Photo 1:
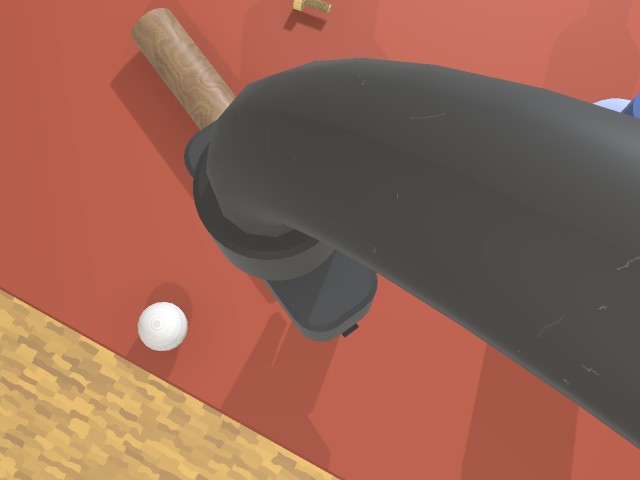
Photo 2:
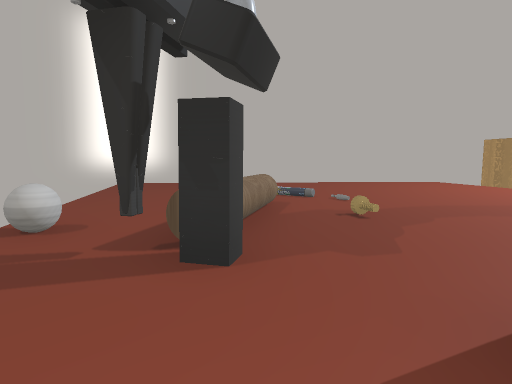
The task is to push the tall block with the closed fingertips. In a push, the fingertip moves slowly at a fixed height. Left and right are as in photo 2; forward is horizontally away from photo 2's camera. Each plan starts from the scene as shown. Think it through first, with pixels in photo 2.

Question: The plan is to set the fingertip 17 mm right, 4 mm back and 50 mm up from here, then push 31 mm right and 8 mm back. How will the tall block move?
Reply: Center of mass: [212, 181]
Path: [157, 127] to [211, 126]
The push is 72 mm up, and the edge of the base is 14 mm past the center of mass.
Tipping takes table friction over about 0.2, and most tables have more.
Answer: It starts to tip over.

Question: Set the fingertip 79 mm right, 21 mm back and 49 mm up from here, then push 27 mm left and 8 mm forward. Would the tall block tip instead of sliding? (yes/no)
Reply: Center of mass: [212, 181]
Path: [268, 127] to [217, 128]
The push is 71 mm up, and the edge of the base is 14 mm past the center of mass.
Tipping takes table friction over about 0.2, and most tables have more.
Answer: yes

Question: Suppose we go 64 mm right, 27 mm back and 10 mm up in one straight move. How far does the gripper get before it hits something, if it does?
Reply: Path of the gripper's tip: [131, 214] to [237, 204]
Height above the table: 22 mm to 32 mm
After 28 mm, a finger hits the tall block at [188, 103].
Answer: About 28 mm
